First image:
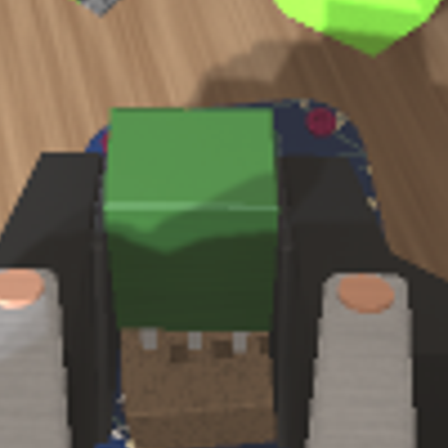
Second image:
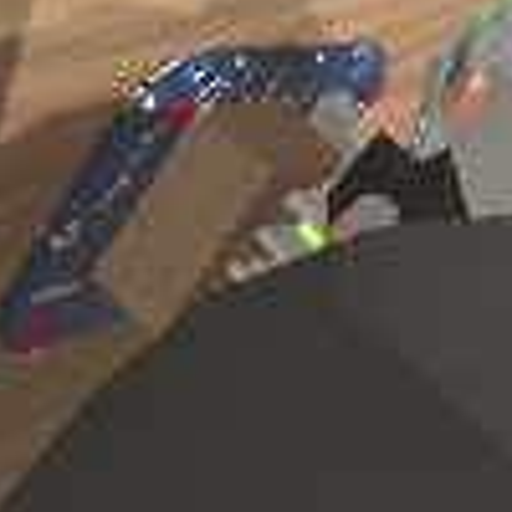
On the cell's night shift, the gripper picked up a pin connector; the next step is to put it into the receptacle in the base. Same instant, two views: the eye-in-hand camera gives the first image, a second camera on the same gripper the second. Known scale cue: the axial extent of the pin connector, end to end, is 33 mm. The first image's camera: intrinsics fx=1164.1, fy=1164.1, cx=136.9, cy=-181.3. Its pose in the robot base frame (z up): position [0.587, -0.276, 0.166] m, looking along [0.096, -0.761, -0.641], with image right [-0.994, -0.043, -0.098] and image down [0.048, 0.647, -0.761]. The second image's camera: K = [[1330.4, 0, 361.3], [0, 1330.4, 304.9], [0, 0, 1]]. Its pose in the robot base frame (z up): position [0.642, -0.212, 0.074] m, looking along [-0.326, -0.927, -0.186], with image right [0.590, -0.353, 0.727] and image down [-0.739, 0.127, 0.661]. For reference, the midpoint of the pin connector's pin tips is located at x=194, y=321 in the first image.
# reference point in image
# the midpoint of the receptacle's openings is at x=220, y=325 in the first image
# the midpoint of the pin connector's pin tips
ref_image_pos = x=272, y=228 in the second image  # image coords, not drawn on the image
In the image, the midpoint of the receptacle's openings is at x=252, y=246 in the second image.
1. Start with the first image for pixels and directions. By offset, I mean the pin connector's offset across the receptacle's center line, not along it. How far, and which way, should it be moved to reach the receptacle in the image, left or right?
2.9 mm right
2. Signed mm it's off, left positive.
2.9 mm
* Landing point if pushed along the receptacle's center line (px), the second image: x=269, y=225
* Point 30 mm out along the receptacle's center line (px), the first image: x=204, y=178
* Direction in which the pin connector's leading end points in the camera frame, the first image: [0.04, 0.77, 0.64]
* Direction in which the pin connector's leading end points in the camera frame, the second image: [-0.69, -0.70, 0.16]
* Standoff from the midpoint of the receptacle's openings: 0.5 mm
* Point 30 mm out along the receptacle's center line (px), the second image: x=461, y=438
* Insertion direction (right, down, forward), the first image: [0.10, 0.76, 0.64]
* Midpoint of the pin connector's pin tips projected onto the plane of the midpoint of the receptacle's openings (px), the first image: x=195, y=323
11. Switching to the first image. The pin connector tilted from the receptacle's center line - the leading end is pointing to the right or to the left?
Left
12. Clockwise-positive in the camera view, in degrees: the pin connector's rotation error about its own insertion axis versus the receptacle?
4.9°
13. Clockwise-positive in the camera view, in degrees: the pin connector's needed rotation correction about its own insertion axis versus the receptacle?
-4.9°
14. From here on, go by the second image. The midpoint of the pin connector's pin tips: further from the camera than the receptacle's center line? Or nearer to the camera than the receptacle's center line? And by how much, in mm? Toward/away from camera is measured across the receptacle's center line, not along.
0.8 mm nearer
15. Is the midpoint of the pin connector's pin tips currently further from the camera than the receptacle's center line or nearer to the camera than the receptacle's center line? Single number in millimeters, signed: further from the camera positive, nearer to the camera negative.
-0.8
